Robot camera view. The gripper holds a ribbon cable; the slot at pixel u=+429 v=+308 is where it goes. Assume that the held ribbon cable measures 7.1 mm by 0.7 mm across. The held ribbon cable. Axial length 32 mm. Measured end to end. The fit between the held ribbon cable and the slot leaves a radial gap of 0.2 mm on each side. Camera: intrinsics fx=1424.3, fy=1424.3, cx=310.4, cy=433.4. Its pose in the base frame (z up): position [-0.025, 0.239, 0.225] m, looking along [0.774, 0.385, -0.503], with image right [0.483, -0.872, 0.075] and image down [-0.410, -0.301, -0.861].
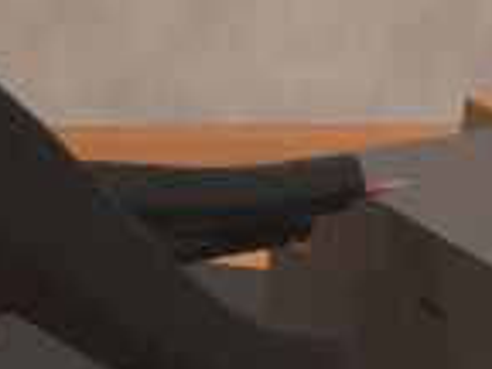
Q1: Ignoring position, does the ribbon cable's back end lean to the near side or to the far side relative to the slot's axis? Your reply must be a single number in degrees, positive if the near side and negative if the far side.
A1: -5
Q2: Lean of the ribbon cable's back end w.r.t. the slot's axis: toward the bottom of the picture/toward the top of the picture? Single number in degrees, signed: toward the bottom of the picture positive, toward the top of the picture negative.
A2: 0
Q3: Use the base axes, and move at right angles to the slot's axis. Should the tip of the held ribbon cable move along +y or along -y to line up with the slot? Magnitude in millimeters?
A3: 10.0 mm -y
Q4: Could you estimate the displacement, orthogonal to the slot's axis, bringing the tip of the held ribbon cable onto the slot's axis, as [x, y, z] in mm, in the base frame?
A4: [-5.1, -10.0, -16.9]
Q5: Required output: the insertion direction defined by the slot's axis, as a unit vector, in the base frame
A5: [0.89, -0.45, 0.00]
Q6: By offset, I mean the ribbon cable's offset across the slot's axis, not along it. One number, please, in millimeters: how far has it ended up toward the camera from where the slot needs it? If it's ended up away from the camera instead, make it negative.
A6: -1.8 mm
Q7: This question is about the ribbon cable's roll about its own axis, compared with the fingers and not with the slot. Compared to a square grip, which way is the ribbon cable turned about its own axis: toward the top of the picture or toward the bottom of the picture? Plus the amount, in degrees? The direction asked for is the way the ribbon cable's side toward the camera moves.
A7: Unclear from this view: probably between 2° up and 29° down. I'd look again from closer, or from another side.
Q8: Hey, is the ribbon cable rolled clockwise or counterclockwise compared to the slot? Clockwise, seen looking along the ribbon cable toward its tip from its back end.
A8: counterclockwise
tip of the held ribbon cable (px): (394, 186)
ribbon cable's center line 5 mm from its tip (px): (367, 191)
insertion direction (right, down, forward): [0.83, -0.23, 0.51]
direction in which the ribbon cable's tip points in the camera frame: [0.87, -0.24, 0.43]
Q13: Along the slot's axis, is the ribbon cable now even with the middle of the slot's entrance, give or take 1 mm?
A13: yes
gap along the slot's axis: 0.8 mm
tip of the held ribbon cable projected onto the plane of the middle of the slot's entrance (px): (398, 185)
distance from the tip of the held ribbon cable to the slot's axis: 20.3 mm
